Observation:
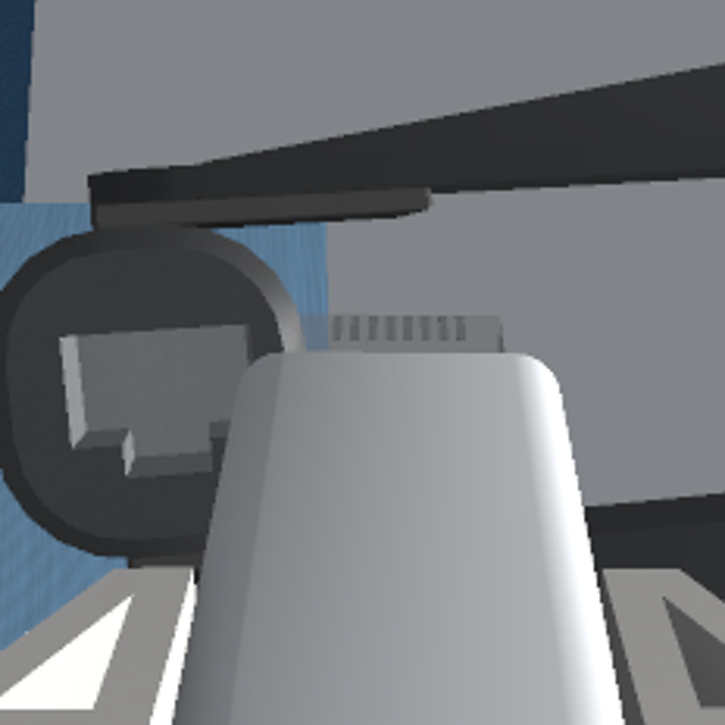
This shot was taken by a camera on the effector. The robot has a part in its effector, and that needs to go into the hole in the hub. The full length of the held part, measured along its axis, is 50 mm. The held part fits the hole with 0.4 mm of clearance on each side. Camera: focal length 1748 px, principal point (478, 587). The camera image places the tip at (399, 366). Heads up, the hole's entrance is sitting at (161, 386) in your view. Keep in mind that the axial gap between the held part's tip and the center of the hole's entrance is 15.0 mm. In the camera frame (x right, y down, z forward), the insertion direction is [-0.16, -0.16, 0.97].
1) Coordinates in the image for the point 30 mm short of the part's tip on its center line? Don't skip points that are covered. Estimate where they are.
(398, 636)
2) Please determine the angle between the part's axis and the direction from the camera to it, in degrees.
23 degrees
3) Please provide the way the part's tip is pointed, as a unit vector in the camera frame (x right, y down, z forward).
[-0.04, -0.50, 0.86]
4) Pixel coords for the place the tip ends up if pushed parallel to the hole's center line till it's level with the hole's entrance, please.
(374, 357)
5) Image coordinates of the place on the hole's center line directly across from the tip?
(155, 400)
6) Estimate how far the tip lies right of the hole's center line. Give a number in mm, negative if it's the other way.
14.1
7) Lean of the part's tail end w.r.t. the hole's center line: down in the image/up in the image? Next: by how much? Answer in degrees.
Down, 21 degrees
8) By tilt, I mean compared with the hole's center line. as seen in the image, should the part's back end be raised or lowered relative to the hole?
it should be raised.
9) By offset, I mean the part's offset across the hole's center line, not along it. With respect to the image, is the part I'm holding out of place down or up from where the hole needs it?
up
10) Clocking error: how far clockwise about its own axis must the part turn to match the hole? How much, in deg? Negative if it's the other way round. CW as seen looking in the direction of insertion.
-3
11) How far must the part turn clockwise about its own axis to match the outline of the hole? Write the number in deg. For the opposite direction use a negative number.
-3
